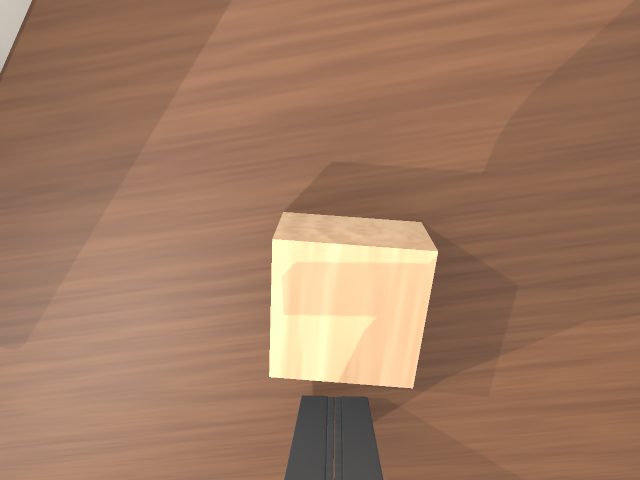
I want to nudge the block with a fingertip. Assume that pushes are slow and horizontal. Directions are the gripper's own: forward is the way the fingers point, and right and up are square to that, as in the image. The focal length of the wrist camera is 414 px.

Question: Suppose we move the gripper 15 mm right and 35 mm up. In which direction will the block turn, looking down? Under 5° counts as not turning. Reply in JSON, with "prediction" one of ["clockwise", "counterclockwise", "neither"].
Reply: {"prediction": "counterclockwise"}
